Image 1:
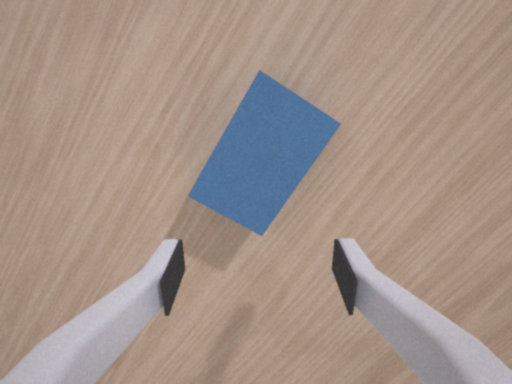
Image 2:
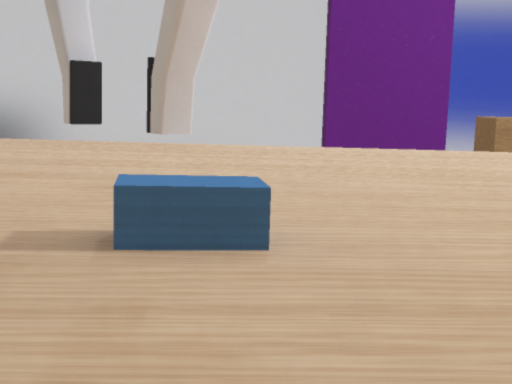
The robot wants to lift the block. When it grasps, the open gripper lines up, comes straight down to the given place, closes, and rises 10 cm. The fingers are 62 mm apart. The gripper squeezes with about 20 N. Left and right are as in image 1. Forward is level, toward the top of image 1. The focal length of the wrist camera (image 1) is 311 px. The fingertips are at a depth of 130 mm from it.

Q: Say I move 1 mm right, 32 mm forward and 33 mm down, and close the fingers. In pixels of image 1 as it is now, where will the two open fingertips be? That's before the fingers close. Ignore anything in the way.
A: [195, 160] and [324, 159]

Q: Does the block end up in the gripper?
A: Yes
